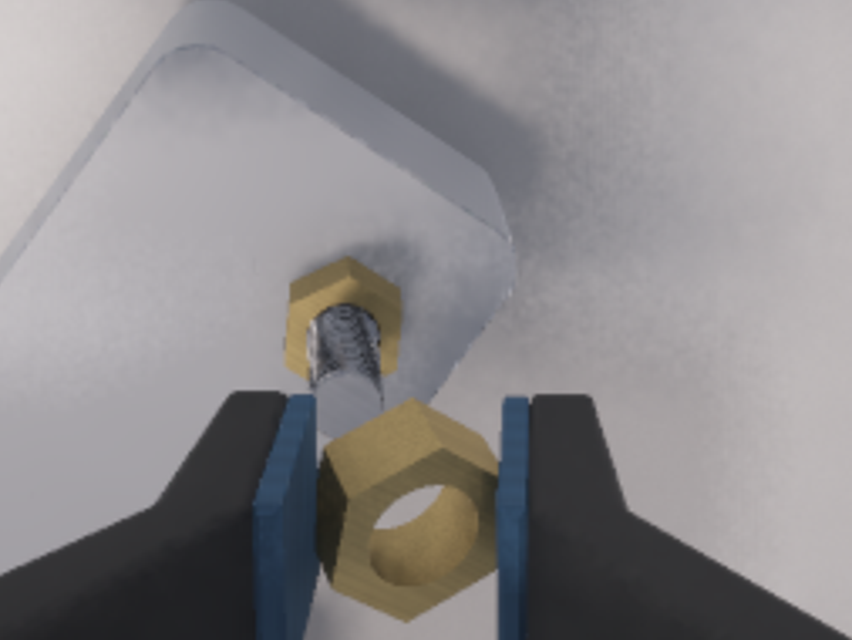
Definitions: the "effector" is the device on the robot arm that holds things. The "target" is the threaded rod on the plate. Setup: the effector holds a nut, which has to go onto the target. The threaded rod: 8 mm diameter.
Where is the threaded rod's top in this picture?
(346, 407)
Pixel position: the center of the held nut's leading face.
(394, 480)
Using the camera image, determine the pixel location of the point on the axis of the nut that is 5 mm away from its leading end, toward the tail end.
(416, 521)
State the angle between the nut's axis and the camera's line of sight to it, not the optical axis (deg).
41°
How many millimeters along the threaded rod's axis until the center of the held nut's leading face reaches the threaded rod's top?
41.3 mm
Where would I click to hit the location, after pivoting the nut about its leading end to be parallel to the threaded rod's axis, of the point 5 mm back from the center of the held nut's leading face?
(398, 516)
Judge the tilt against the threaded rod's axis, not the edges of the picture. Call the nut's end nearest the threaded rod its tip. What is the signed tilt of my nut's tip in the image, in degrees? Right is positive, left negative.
-15°
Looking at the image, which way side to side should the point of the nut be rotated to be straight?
Right
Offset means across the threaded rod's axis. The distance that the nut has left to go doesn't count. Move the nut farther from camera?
Yes
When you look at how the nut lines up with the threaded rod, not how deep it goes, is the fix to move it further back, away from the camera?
Yes
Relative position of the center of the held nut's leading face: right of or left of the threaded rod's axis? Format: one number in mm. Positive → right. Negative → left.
3.8
